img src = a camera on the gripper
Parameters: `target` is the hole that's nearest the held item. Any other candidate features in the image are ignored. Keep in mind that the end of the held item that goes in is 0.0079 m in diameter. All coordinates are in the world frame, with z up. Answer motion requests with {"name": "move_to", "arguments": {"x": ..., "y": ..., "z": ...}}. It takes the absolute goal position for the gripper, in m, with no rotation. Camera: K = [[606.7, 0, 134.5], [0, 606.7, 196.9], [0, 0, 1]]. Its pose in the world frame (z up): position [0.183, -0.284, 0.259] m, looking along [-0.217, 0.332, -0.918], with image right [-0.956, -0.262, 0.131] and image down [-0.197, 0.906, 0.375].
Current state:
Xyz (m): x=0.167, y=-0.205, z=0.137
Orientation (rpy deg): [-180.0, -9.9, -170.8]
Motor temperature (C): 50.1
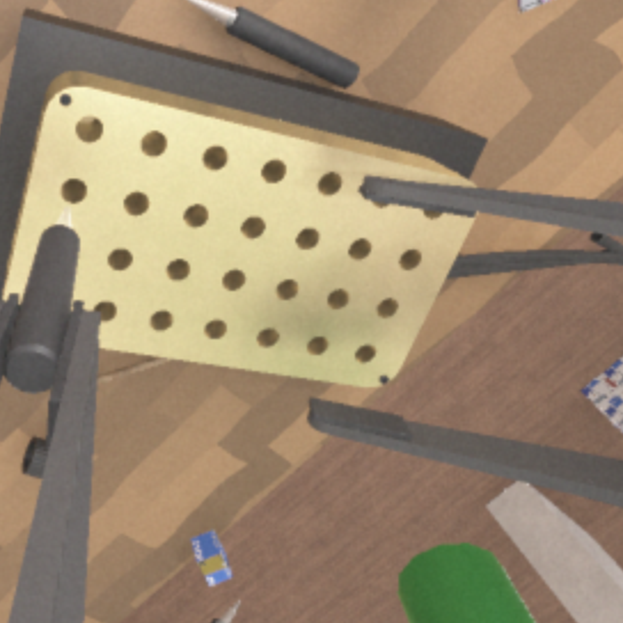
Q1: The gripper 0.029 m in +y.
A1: {"name": "move_to", "arguments": {"x": 0.167, "y": -0.176, "z": 0.137}}
